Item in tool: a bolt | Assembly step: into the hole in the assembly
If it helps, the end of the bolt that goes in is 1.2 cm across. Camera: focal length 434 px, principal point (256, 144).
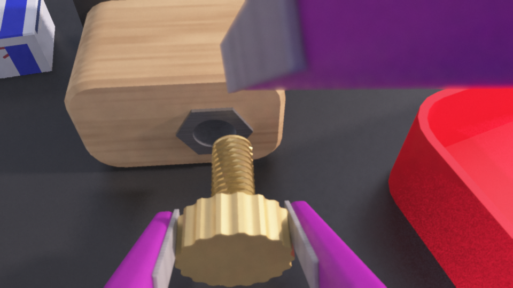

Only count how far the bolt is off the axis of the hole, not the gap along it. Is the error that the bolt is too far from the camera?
No
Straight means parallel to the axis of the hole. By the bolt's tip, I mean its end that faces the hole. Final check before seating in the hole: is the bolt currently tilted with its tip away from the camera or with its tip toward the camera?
It is tilted with its tip 3° away from the camera.
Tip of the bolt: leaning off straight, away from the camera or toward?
Away
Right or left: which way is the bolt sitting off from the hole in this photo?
right
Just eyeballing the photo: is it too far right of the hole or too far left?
It's too far right.
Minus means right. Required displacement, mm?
5 mm
